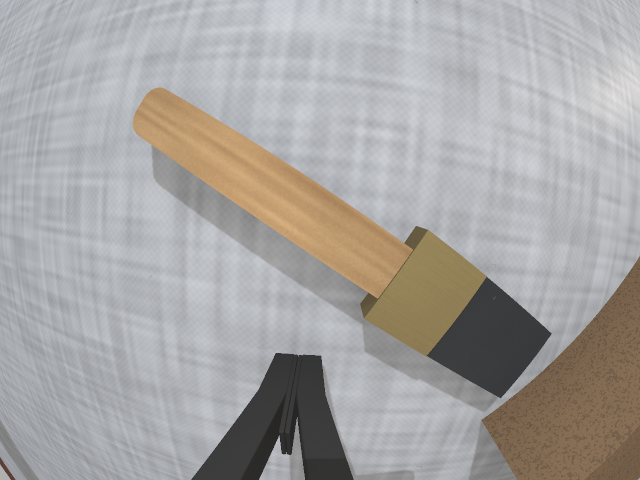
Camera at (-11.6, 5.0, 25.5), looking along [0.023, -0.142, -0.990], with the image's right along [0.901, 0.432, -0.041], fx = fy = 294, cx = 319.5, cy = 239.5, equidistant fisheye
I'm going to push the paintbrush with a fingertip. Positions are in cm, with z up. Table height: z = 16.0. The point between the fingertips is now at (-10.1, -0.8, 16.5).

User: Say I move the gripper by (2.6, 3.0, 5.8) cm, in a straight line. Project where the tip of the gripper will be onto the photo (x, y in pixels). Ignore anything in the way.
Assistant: (472, 454)

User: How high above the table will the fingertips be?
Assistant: 6.3 cm

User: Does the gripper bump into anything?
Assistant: No
